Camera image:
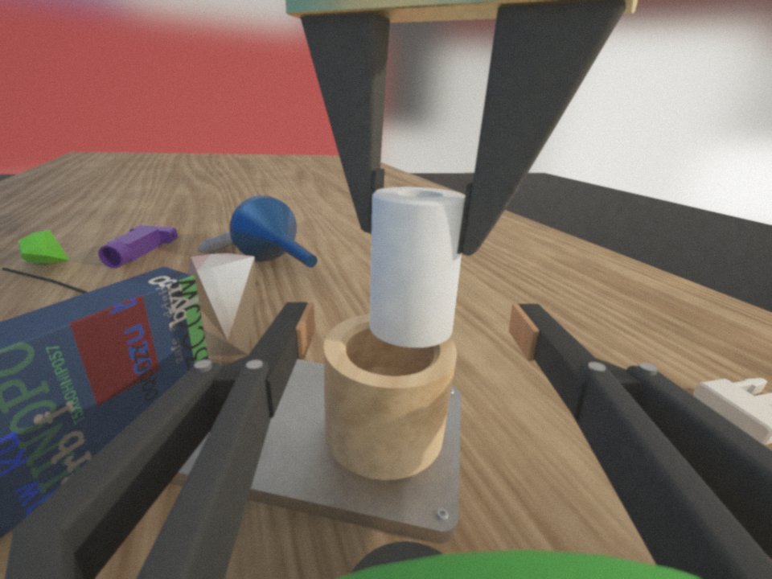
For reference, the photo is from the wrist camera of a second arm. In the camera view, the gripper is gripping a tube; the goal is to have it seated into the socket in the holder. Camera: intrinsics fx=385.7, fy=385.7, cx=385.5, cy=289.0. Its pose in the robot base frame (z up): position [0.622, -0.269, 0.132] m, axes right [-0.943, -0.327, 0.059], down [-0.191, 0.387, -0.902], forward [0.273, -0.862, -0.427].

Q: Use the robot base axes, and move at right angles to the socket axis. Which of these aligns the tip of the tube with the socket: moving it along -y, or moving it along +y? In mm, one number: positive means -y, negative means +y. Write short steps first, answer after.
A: Move right ≈ -7.3 mm, along [-0.97, -0.25, 0.00]
Move to the far side ≈ -13.2 mm, along [0.25, -0.97, 0.00]
y: -7.3 × -0.25 + -13.2 × -0.97 = 14.6 mm
So: -14.6
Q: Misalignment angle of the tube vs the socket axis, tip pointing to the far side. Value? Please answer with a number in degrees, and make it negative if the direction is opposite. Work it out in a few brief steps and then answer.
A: If it were straight, the tube would be seen about 60° from end-on
It's seen about 62° from end-on
Its top leans 62 - 60 = 2° to the far side, so its tip points to the near side
So: -2
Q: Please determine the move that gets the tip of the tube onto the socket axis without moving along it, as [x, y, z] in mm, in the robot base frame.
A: [3.8, 14.6, 0.0]
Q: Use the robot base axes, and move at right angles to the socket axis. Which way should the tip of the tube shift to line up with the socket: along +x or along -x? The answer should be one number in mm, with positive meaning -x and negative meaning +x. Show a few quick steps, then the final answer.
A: Move right ≈ -7.3 mm, along [-0.97, -0.25, 0.00]
Move to the far side ≈ -13.2 mm, along [0.25, -0.97, 0.00]
x: -7.3 × -0.97 + -13.2 × 0.25 = 3.8 mm
So: -3.8
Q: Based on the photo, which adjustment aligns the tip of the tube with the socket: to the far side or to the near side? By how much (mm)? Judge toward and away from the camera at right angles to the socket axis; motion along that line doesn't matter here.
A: 13.2 mm to the near side
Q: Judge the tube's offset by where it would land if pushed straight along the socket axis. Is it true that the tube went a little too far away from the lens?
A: Yes
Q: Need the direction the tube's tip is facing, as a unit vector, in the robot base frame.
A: [-0.04, 0.04, -1.00]
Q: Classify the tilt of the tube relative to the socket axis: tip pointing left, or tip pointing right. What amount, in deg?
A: 1° right
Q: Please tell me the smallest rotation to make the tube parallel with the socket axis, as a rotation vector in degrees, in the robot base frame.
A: [-2, -2, 0]
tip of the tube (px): [410, 326]
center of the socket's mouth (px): [390, 344]
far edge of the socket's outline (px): [393, 322]
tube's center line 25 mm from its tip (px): [414, 268]
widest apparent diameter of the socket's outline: 89 px
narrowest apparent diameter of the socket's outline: 50 px
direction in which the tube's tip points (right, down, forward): [-0.04, 0.92, 0.38]
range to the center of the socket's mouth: 14.9 cm
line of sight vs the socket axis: 57°
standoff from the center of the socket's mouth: 1.3 mm
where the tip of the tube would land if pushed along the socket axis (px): [410, 328]
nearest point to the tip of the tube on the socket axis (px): [390, 341]
